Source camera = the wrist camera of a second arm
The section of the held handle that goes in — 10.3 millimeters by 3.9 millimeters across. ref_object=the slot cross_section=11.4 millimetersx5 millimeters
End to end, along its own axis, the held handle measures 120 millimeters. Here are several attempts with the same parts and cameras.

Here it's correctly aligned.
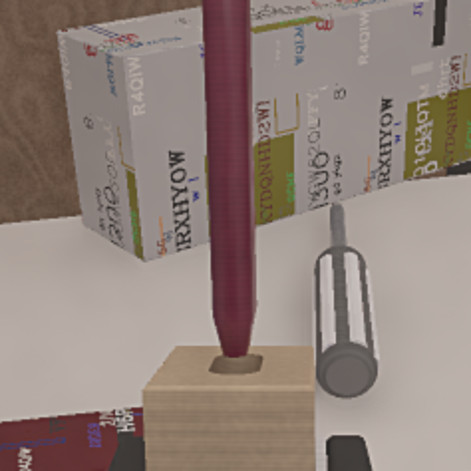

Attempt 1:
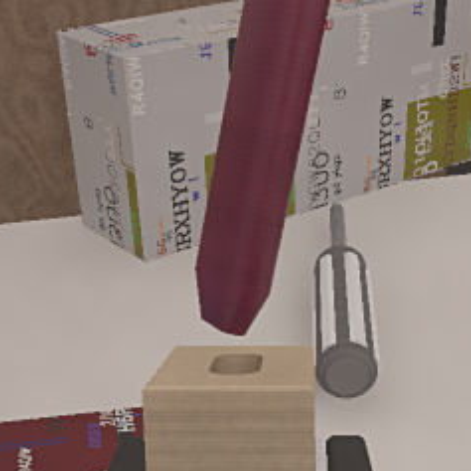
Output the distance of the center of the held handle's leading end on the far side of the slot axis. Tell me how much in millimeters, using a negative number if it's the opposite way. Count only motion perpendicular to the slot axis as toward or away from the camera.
-12.6
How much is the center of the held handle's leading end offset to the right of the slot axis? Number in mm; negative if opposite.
-1.2
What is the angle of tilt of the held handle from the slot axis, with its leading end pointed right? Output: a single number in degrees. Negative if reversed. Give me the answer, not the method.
-12.6
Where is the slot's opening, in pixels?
[236, 363]
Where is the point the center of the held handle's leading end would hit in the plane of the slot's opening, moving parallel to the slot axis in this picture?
[224, 390]

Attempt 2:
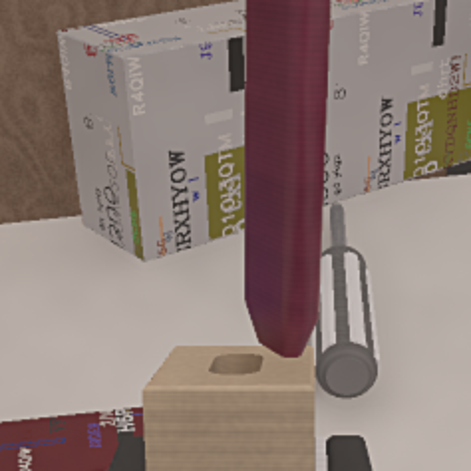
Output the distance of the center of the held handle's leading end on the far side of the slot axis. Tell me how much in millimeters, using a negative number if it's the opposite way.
-2.3
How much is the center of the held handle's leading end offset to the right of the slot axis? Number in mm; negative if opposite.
+4.2
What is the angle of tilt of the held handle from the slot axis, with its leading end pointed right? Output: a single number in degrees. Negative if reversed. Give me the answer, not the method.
-1.7
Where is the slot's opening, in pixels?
[236, 363]
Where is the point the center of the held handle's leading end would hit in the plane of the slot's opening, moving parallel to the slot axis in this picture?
[280, 367]

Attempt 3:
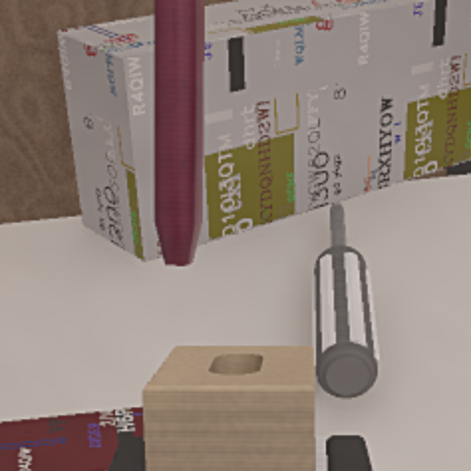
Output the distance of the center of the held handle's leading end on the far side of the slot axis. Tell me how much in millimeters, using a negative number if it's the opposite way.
+2.8
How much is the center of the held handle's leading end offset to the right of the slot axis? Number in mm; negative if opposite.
-5.3
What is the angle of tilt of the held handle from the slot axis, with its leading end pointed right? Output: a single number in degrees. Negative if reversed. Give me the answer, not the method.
-2.6
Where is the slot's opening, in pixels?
[236, 363]
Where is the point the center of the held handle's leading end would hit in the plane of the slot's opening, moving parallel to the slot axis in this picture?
[183, 359]

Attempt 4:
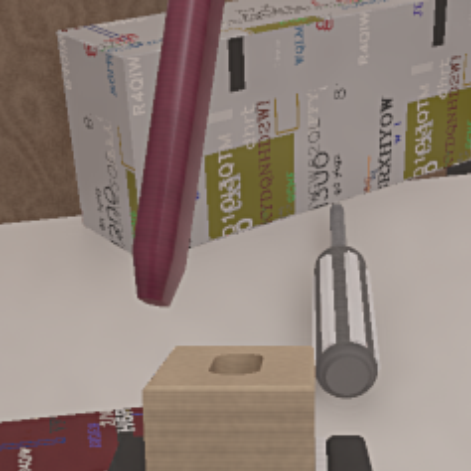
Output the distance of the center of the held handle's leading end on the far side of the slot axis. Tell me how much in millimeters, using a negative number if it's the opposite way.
-2.3
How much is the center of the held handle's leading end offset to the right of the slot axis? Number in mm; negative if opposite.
-7.7
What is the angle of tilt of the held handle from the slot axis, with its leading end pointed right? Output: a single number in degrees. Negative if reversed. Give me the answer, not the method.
-10.5
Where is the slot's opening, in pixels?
[236, 363]
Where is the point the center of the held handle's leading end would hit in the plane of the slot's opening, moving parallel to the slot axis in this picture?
[156, 369]

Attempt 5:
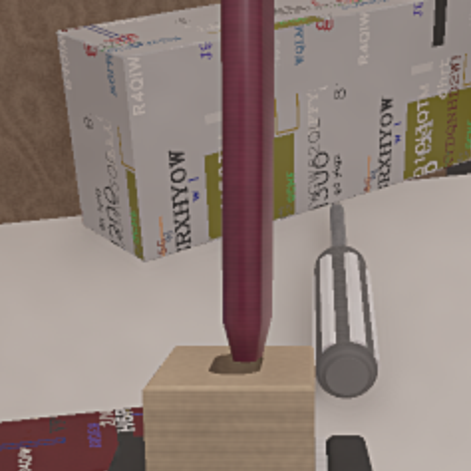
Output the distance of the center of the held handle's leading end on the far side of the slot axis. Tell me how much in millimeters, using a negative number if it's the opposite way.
+1.5
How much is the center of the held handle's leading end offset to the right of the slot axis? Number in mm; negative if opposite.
+1.1
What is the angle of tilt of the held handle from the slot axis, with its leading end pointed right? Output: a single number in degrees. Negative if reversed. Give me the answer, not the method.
-1.5
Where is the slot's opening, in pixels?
[236, 363]
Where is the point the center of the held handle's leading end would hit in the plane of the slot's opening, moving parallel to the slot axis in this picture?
[248, 360]

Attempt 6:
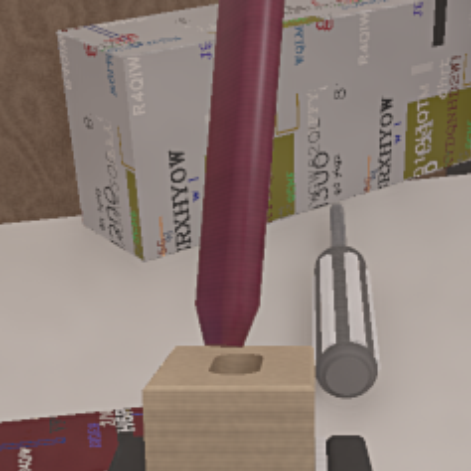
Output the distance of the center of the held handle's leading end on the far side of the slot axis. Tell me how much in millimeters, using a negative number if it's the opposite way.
+0.6
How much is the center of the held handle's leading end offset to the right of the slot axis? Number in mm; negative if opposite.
-1.3
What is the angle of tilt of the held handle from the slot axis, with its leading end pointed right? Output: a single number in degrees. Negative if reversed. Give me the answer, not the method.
-6.3
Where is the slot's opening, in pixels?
[236, 363]
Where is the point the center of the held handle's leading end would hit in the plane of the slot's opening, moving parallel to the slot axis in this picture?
[223, 362]

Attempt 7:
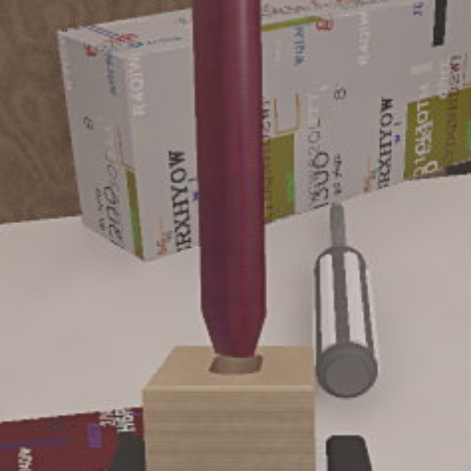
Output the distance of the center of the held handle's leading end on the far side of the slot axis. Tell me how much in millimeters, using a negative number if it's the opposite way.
-1.4
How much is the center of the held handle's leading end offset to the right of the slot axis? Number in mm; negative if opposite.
-0.2
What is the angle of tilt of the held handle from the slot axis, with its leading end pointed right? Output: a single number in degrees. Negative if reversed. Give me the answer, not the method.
-0.2
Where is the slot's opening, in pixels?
[236, 363]
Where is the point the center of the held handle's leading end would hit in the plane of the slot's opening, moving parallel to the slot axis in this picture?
[234, 366]
